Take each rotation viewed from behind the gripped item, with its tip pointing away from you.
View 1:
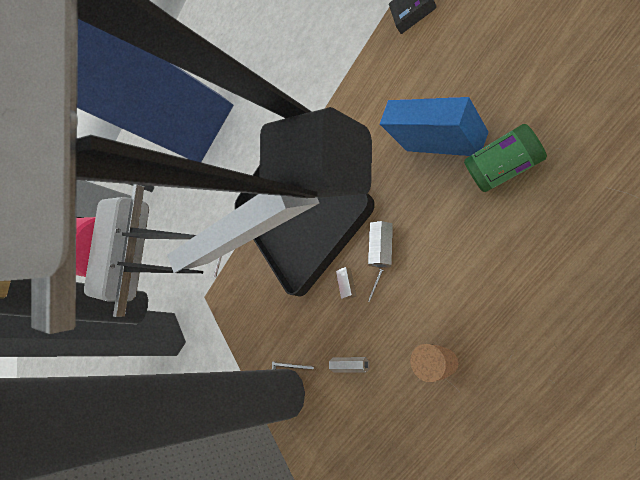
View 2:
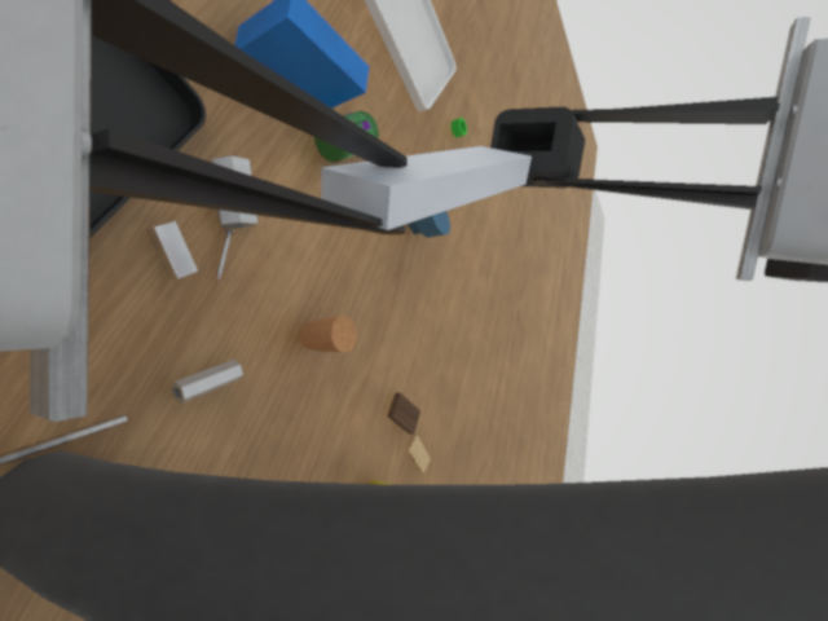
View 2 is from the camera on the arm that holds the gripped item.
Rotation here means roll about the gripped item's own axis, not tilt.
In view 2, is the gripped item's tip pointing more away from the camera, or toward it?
away

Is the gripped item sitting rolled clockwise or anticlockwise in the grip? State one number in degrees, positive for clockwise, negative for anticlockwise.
19

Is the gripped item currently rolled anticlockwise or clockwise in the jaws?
clockwise

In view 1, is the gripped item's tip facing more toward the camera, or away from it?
toward
